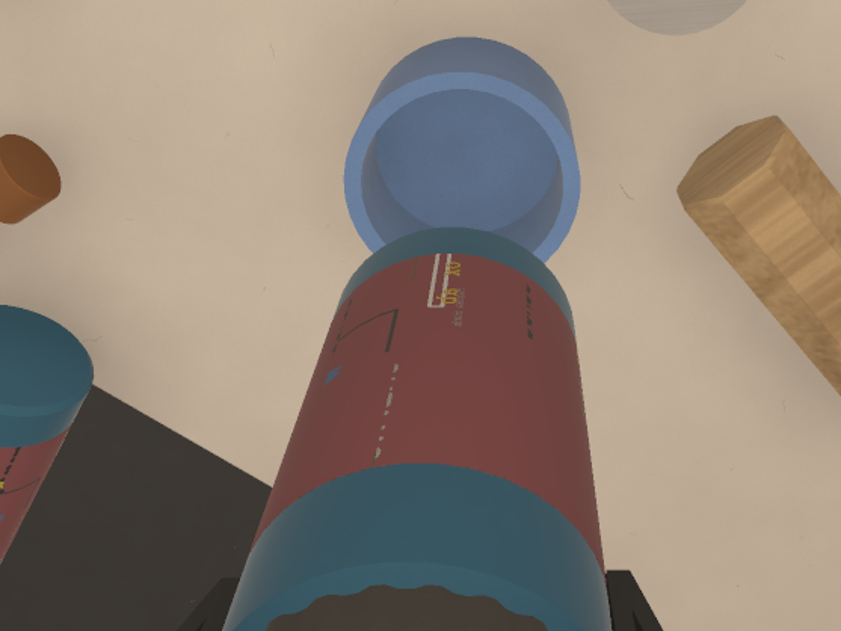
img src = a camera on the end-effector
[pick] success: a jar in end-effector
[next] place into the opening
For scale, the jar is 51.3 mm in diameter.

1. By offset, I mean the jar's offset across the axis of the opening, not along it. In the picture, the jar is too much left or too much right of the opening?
Too much right
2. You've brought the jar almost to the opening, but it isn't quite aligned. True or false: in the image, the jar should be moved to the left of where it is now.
True
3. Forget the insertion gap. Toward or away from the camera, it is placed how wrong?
Too far away from the camera
